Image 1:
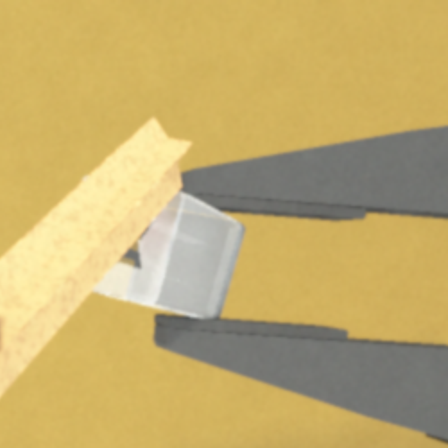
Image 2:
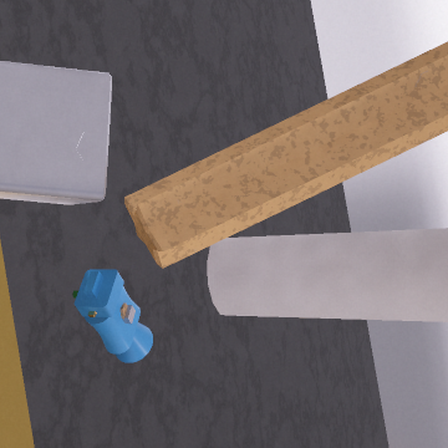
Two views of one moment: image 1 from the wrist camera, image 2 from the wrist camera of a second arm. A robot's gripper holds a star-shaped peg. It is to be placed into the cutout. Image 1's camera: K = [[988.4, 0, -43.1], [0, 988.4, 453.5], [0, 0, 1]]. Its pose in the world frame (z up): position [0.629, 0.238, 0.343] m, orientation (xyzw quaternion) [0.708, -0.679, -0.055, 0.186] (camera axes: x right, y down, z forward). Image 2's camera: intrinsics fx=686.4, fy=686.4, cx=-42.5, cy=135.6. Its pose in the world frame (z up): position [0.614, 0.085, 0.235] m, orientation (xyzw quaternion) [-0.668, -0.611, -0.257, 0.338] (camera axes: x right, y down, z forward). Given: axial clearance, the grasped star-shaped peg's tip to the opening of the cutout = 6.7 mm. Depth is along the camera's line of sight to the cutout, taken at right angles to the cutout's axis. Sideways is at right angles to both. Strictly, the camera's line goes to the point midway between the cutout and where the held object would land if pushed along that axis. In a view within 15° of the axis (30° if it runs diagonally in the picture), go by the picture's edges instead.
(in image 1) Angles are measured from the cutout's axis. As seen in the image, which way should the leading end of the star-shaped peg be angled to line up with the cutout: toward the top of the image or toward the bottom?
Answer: bottom

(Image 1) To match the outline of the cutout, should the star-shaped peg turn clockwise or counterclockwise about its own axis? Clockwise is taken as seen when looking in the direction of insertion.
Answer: Counterclockwise

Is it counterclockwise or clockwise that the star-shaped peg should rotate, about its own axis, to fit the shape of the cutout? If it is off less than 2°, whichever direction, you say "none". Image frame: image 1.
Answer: Counterclockwise

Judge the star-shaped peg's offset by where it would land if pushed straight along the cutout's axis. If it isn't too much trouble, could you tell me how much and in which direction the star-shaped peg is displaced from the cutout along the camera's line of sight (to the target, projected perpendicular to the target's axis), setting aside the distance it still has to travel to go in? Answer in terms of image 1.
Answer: 3.4 mm toward the camera

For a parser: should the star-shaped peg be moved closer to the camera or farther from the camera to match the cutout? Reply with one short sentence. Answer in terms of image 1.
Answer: It should be moved farther from the camera.
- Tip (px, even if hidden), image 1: (158,155)
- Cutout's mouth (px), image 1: (117,238)
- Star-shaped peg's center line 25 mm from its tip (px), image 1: (98,216)
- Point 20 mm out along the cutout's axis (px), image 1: (61,217)
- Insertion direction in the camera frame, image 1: [0.56, -0.02, 0.83]
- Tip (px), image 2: (142,232)
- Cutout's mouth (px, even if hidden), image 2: (89,143)
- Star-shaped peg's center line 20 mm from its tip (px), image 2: (266,172)
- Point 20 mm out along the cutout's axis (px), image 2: (211,156)
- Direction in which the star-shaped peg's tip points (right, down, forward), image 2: [-0.90, 0.43, 0.00]
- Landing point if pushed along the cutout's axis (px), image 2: (97,228)
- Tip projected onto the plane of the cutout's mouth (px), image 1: (174,164)

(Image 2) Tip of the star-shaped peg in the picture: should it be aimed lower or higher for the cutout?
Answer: higher

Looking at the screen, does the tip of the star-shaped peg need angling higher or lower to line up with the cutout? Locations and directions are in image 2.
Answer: Higher
